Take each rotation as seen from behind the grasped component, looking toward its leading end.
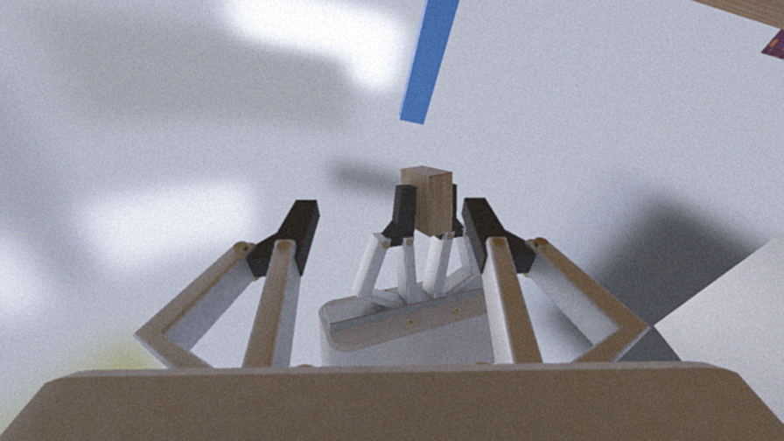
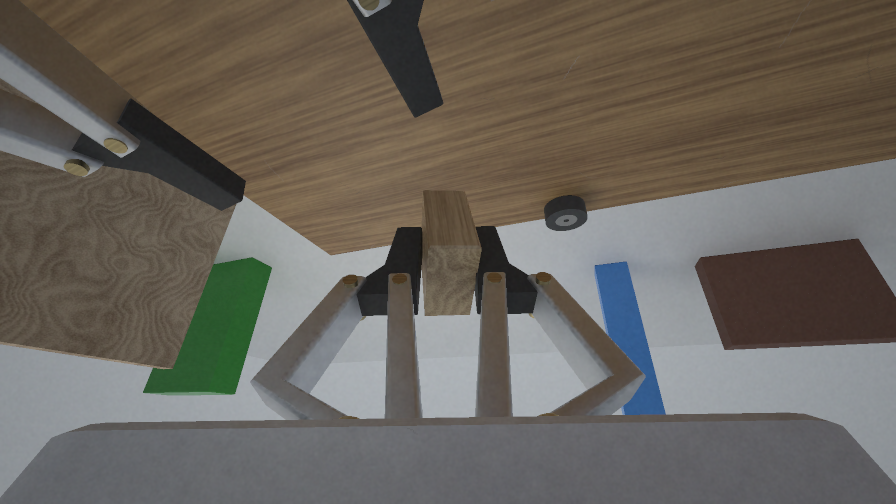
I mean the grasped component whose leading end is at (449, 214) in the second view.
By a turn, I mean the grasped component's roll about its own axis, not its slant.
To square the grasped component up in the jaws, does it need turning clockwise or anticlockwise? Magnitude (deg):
Anticlockwise, 5°
